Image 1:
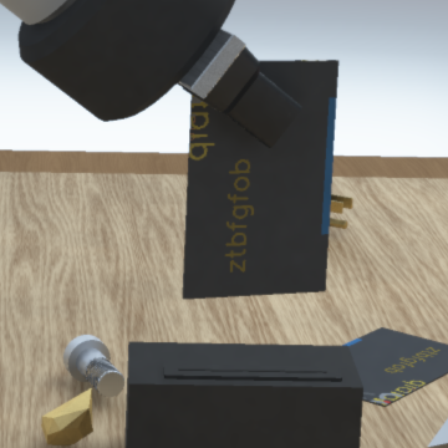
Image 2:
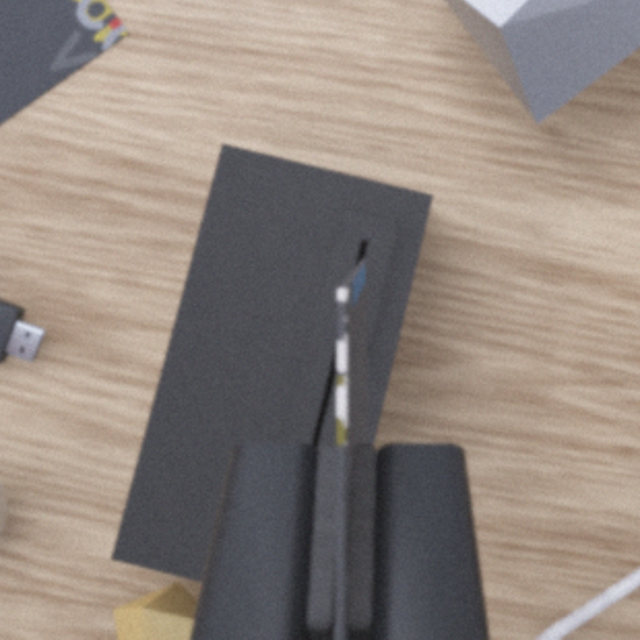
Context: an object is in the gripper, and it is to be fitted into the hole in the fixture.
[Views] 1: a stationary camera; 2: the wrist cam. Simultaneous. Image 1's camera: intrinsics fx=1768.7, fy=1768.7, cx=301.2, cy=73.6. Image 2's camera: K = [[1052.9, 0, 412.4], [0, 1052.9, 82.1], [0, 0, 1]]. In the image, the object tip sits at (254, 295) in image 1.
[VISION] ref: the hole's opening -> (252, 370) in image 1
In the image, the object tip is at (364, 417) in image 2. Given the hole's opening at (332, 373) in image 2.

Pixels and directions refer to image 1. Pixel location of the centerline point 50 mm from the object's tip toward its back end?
(261, 160)
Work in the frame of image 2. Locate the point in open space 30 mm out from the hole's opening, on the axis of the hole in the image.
(323, 397)
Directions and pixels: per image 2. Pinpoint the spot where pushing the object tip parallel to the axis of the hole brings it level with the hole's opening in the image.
(368, 389)
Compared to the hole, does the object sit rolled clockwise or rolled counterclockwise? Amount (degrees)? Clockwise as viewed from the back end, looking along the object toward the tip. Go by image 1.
Counterclockwise, 14°
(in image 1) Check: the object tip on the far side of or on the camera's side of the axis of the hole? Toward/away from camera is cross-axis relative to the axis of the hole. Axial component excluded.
Camera's side
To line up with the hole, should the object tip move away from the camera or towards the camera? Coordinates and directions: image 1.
Away
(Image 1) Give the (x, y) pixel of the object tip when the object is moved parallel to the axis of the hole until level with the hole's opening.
(250, 378)
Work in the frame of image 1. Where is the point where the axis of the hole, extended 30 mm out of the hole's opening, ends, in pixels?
(256, 292)
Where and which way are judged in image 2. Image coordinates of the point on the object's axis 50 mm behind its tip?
(354, 490)
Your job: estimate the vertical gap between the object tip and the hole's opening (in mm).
31.4 mm
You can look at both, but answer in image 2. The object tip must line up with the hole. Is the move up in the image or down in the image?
Up
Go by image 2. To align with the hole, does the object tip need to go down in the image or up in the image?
Up
